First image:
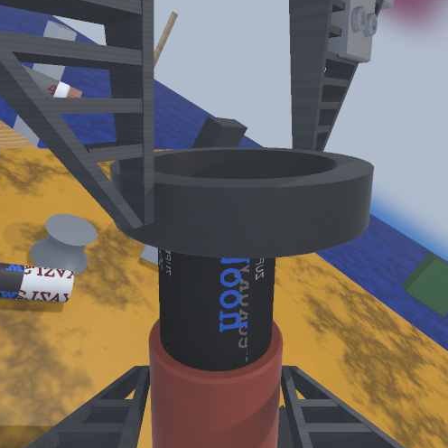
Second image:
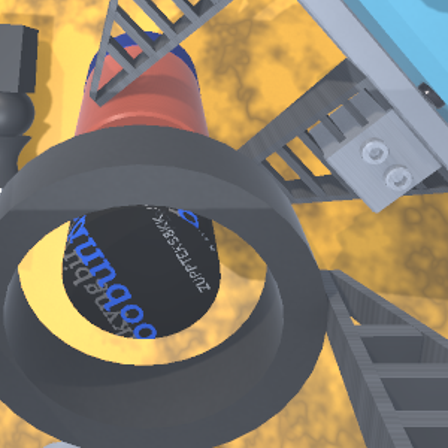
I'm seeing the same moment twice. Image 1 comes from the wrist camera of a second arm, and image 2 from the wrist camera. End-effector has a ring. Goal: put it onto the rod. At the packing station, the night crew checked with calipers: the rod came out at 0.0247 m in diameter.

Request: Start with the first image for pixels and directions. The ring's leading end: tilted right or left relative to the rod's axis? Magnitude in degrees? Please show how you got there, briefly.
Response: Leading end at (238, 208)
10 mm back along its center line: (238, 157)
If it were straight, that would be at (239, 157)
The difference has a component of 1.0 px left
At about 5.3 px/mm, that's 1.0 / 5.3 = 0.2 mm
Its rear end leans asin(0.2 / 10) = 1° that way, so its leading end points right
So: Right, 1°
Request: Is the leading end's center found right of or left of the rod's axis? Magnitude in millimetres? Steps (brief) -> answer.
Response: Leading end at (238, 208), rod at (217, 225)
Gap along the axis ≈ 4.8 mm
Pushed straight on, it lands at (237, 231)
Its miss has a component of 20.6 px right
Scale that way ≈ 4.92 px/mm
Offset = 20.6 / 4.92 = 4.2 mm
So: Right, 4.2 mm
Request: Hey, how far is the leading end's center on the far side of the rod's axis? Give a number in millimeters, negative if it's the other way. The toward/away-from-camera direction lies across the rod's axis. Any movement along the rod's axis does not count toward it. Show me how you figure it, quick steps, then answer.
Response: The first image: leading end at (238, 208), rod at (217, 225)
The second image: leading end at (141, 268), rod at (140, 275)
Let g be the gap along the axis, d the offset away from the first image's camera, and s the offset to the right in the first image
s ≈ 4.2 mm
In the first image it looks 3.3 mm out along the axis: 0.95 g + 0.32 d - 0.01 s = 3.3
In the second image it looks 0.1 mm across the axis (right is positive): -0.77 d - 0.64 s = 0.1
Solving: g = 4.7 mm, d = -3.6 mm
So: -3.6
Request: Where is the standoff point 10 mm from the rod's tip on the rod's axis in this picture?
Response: (217, 178)
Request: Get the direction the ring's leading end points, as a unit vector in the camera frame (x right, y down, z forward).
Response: [0.01, 0.98, 0.22]
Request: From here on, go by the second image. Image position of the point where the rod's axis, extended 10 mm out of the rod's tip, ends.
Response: (140, 330)
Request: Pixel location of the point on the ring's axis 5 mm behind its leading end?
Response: (142, 296)
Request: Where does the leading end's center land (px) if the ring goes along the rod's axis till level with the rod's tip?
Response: (141, 245)
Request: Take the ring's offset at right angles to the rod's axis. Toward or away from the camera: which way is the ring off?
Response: Toward the camera
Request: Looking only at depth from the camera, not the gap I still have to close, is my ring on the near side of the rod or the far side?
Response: It's on the near side.
